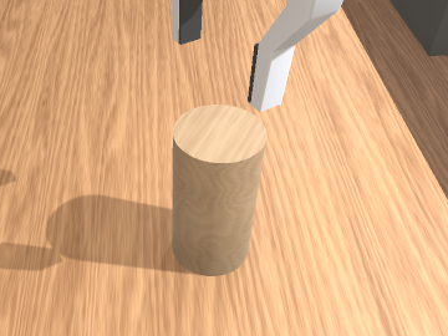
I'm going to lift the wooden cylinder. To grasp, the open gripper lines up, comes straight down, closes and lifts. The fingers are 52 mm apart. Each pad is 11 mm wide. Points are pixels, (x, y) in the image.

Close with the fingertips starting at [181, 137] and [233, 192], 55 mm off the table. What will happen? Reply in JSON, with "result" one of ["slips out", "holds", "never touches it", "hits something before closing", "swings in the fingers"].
{"result": "hits something before closing"}
